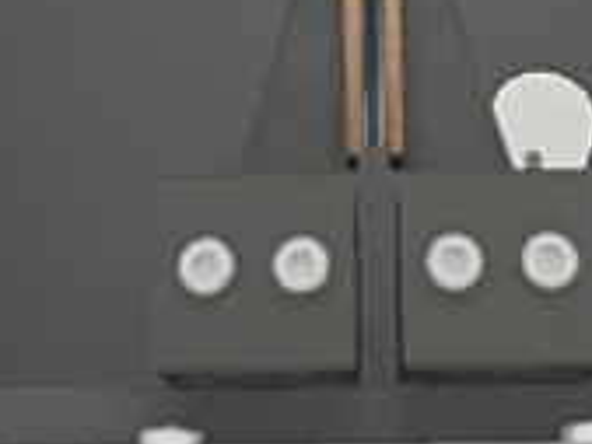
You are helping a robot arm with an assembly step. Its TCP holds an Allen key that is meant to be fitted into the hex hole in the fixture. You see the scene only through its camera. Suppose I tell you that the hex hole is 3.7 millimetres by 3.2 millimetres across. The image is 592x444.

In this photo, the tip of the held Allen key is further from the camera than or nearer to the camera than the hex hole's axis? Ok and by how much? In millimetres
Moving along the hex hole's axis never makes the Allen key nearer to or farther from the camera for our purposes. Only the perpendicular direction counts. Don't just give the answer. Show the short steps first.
Tip at (374, 139), hex hole at (533, 160)
Gap along the axis ≈ 14.5 mm
Pushed straight in, it lands at (375, 167)
Its miss has a component of 36.3 px nearer to the camera
Scale that way ≈ 5.93 px/mm
Offset = 36.3 / 5.93 = 6.1 mm
Answer: 6.1 mm nearer
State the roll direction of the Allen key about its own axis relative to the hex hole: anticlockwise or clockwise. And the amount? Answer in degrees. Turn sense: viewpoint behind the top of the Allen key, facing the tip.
Unclear from this view: probably between 6° anticlockwise and 51° anticlockwise. A closer look or another angle would help.
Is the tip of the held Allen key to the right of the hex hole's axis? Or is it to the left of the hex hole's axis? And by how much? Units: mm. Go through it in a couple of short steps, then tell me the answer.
Tip at (374, 139), hex hole at (533, 160)
Gap along the axis ≈ 14.5 mm
Pushed straight in, it lands at (375, 167)
Its miss has a component of 154.4 px to the left
Scale that way ≈ 6.23 px/mm
Offset = 154.4 / 6.23 = 24.8 mm
Answer: 24.8 mm left
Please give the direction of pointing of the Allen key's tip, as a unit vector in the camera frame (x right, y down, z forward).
[0.02, 0.42, 0.91]
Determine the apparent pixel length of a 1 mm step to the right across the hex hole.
6.3
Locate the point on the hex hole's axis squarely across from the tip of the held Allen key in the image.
(544, 131)
